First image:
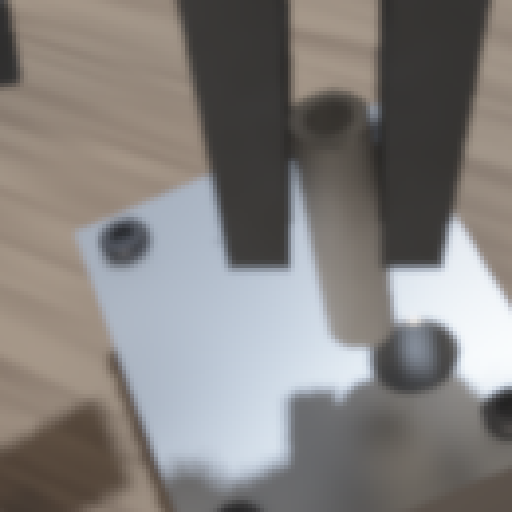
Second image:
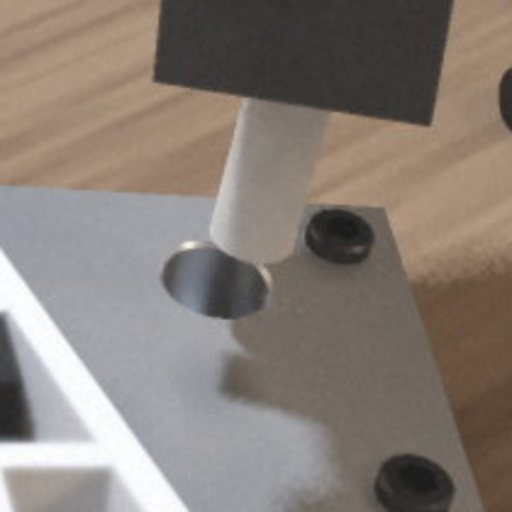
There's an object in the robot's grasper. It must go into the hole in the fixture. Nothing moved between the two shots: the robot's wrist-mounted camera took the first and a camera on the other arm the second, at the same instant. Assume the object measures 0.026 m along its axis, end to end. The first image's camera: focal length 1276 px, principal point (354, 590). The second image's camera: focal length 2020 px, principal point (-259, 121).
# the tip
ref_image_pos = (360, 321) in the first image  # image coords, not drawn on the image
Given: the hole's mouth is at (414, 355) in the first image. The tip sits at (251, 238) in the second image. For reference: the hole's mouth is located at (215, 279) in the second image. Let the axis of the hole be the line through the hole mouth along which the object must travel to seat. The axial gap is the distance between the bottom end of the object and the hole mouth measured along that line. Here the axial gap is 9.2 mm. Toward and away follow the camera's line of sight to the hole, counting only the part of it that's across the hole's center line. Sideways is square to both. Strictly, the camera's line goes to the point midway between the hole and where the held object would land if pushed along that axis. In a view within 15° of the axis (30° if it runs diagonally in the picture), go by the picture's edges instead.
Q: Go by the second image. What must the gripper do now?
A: Tilt the object's upper end 5 degrees towards the camera, pivoting on its tip. Move the object 2 mm left and 4 mm away from the camera. Then push it straight in.

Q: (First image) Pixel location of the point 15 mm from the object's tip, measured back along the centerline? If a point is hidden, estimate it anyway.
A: (344, 214)

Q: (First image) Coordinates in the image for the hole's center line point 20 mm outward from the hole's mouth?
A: (384, 224)

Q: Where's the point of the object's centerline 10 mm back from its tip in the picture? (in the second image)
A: (277, 142)

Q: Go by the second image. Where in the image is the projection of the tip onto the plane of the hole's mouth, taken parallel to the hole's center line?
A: (229, 315)

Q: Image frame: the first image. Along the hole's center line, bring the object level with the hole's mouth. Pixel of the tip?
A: (376, 375)

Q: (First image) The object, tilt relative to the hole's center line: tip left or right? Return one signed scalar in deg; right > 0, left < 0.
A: -4

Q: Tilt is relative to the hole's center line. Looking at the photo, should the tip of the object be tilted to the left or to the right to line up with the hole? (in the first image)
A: To the right.
